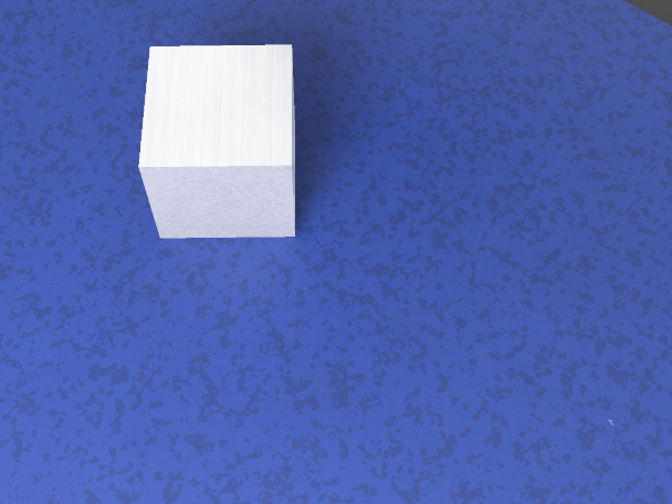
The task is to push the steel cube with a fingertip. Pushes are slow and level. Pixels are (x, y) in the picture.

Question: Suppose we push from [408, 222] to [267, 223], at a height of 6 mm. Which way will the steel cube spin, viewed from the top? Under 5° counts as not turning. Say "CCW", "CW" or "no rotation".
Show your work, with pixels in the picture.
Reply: In the picture, it goes mostly left.
The center of mass is at [224, 143]. Projected to the push's height, it's at [228, 171].
The push's line passes below the center of mass.
Pushing left, below the center of mass, turns it clockwise.
Answer: CW
